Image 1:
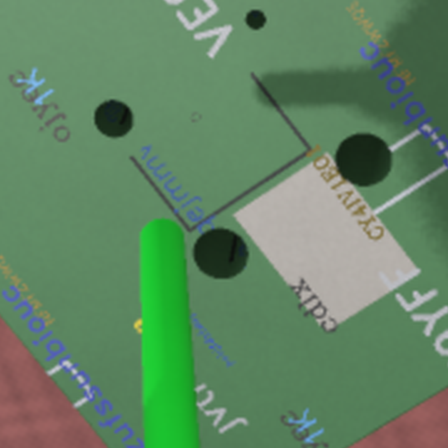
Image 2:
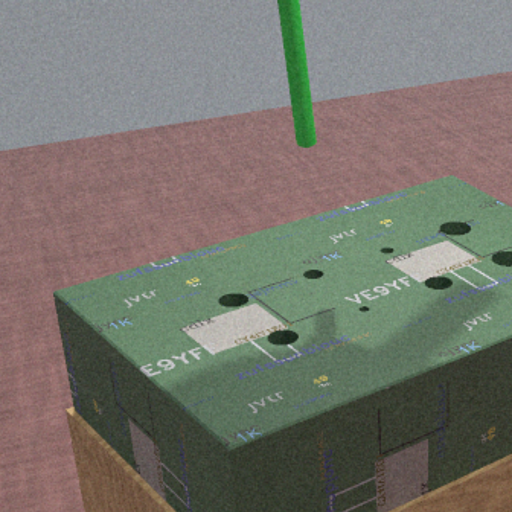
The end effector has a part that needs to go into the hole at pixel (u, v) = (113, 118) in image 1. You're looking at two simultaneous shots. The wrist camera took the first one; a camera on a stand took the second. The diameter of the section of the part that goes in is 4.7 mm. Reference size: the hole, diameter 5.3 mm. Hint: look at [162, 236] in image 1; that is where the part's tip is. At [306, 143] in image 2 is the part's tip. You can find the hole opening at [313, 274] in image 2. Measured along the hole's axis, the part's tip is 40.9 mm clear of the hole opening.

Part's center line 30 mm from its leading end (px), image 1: [169, 384]
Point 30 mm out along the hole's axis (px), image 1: [75, 207]
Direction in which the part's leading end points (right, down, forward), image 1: [0.00, -0.31, 0.95]
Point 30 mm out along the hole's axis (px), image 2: [306, 167]
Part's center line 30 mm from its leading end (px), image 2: [291, 25]
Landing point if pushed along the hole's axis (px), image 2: [316, 294]
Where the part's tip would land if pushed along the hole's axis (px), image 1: [198, 109]
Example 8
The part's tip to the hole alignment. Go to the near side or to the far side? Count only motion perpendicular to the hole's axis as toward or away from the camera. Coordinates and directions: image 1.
Far side
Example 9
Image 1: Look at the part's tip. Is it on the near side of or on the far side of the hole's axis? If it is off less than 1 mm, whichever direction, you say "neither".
Near side
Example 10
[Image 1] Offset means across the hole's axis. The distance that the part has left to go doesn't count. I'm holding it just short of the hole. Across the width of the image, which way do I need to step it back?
To the left.
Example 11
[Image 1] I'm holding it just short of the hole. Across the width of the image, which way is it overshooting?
To the right.
